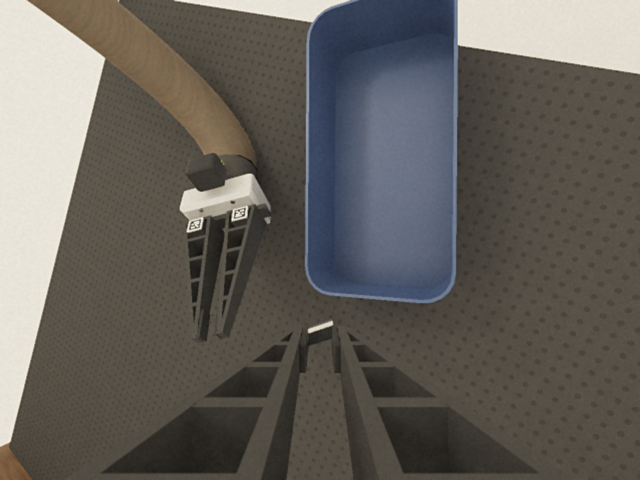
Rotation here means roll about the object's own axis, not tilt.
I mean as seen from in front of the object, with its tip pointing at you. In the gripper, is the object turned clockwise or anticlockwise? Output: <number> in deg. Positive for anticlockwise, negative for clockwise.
-18
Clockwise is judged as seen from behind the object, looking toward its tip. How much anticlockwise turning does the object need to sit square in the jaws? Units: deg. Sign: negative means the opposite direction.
-18
